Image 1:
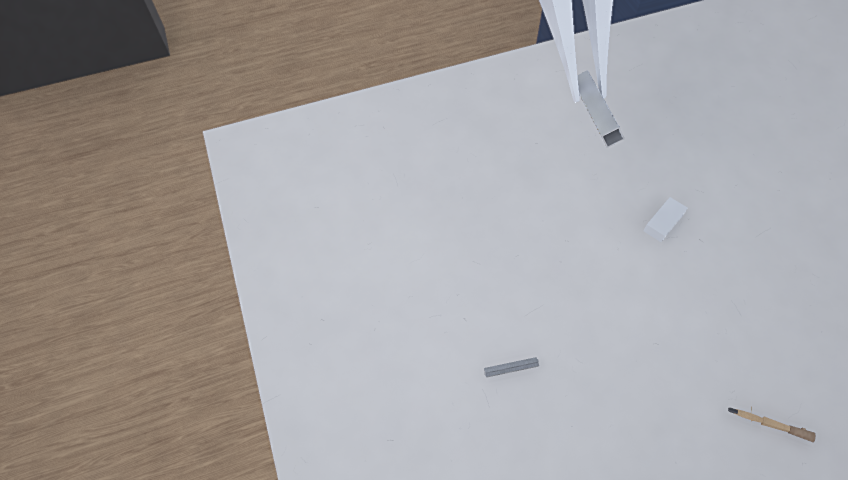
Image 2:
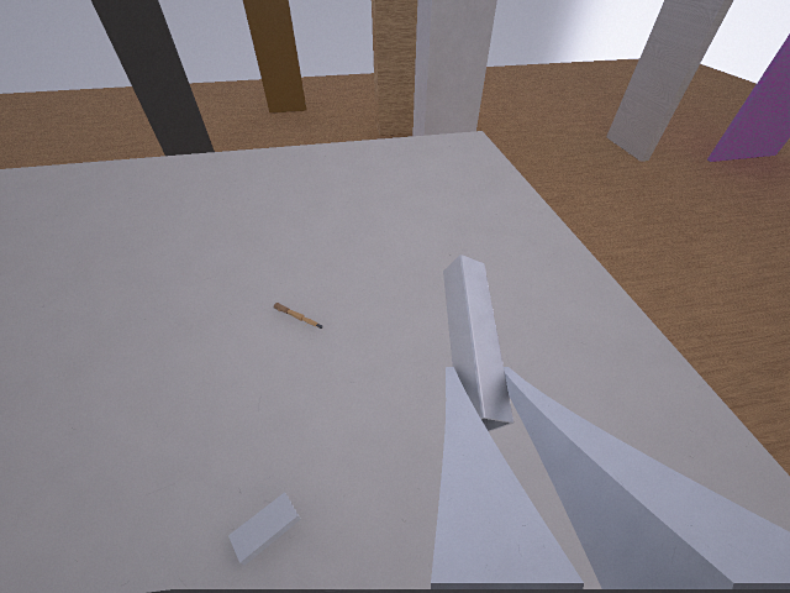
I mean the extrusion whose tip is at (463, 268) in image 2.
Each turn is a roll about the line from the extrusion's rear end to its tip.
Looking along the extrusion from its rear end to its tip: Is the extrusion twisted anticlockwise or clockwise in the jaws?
clockwise
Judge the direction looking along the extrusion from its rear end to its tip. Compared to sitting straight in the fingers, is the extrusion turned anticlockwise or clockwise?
clockwise
